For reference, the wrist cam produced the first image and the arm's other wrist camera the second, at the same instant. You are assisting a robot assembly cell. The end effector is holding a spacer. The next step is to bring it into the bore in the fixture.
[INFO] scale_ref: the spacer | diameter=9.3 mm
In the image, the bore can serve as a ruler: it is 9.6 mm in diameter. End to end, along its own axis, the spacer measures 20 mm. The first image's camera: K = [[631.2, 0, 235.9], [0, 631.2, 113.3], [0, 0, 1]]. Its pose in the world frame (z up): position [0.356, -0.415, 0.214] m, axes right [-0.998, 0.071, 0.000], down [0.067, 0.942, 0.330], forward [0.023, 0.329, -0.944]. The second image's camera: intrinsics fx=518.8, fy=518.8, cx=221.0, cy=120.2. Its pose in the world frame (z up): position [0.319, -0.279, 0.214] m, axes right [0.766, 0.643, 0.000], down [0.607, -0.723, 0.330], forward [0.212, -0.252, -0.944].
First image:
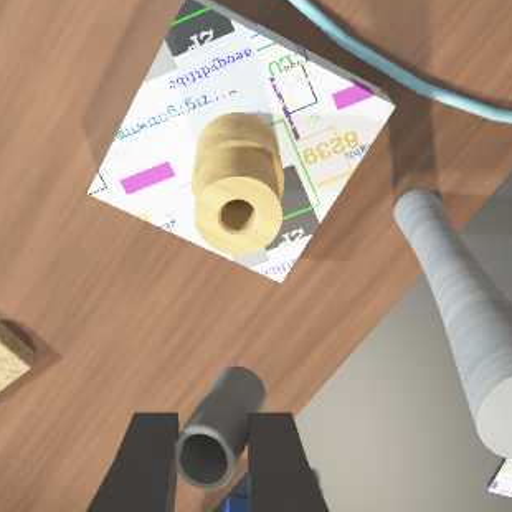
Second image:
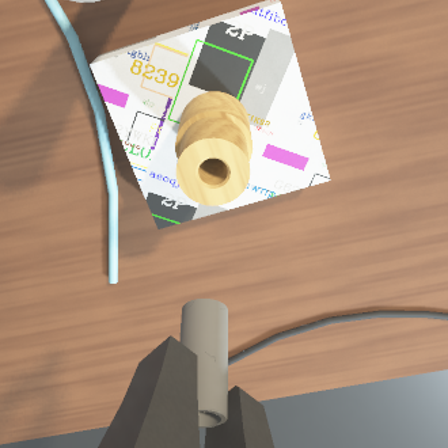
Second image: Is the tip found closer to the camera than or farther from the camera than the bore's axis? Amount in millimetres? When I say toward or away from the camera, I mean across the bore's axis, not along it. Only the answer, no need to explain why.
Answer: 0.6 mm farther
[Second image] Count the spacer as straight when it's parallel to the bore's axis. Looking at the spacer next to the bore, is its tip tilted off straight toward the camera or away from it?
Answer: Its tip is tilted off toward the camera.
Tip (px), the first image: (239, 393)
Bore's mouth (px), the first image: (238, 216)
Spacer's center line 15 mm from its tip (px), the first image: (213, 439)
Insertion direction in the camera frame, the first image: [0.00, -0.33, 0.94]
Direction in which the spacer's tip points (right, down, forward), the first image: [0.26, -0.03, 0.97]
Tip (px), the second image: (204, 310)
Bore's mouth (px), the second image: (213, 172)
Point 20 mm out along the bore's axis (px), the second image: (211, 202)
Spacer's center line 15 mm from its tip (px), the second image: (201, 388)
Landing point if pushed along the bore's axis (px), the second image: (211, 174)
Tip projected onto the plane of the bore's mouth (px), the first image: (238, 213)
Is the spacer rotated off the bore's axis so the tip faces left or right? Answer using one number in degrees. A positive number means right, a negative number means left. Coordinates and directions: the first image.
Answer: 15
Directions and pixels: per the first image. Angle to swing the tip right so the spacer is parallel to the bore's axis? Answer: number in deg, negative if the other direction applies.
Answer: -15
